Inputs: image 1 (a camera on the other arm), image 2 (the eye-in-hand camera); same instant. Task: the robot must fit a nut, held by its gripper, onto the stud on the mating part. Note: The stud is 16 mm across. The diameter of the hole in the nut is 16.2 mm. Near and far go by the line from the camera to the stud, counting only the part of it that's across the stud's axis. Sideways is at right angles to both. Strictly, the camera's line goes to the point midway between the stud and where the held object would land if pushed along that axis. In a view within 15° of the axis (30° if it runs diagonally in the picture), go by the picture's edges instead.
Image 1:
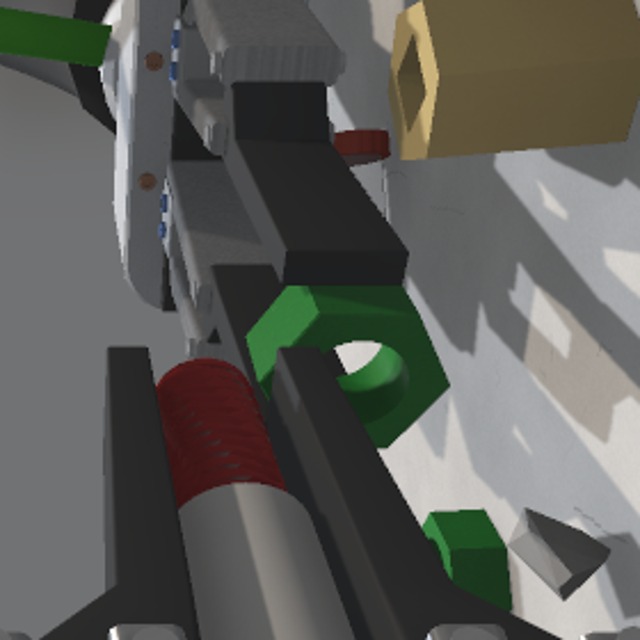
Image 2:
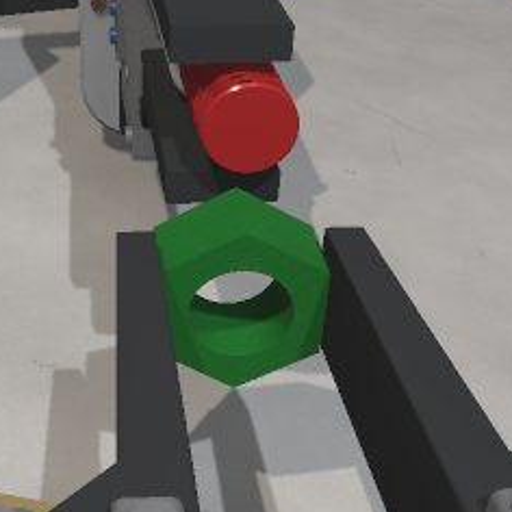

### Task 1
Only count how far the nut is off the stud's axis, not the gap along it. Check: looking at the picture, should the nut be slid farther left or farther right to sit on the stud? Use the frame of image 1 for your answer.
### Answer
Farther left
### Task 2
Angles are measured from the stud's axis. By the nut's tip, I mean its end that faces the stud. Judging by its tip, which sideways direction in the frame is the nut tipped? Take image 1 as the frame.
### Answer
Left
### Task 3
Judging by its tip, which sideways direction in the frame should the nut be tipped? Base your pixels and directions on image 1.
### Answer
Right
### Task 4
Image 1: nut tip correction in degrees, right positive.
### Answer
3
